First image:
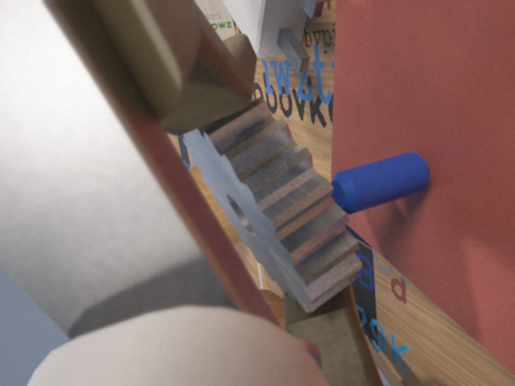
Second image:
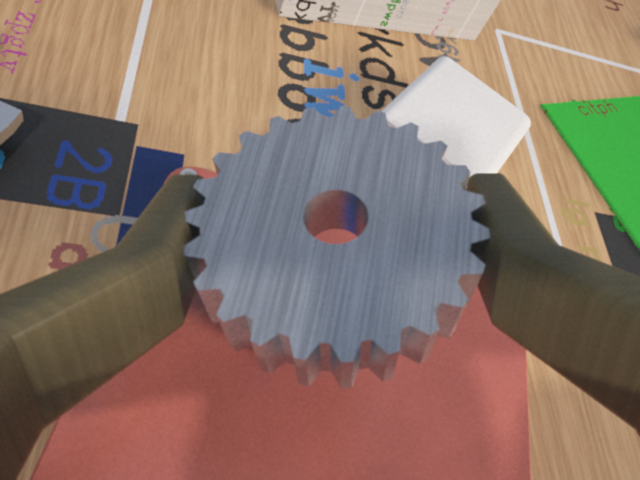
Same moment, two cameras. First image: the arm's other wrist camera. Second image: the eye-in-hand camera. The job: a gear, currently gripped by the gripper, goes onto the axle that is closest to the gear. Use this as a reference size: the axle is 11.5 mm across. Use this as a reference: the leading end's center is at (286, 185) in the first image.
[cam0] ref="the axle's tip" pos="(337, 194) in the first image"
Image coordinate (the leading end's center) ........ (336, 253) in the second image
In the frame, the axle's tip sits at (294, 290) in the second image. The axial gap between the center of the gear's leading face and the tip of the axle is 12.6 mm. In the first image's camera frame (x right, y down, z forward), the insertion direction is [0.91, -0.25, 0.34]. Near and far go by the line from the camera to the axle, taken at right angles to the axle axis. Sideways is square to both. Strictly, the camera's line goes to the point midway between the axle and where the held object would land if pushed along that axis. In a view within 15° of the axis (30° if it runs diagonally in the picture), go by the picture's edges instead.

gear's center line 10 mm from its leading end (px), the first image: (252, 207)
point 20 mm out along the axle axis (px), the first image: (265, 216)
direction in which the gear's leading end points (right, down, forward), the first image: [0.81, -0.54, 0.21]
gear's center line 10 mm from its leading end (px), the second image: (335, 226)
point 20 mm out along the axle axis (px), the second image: (322, 242)
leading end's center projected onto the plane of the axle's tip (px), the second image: (317, 282)
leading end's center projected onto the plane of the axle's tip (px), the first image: (330, 173)
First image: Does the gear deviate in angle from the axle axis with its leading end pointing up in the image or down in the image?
up
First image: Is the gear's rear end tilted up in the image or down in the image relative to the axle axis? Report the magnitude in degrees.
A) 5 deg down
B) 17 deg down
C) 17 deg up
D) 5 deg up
B
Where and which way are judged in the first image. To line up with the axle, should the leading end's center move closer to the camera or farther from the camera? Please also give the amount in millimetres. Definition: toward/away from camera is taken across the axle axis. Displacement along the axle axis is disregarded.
closer, 0.5 mm
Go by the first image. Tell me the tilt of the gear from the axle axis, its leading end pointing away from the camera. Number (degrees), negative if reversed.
-7
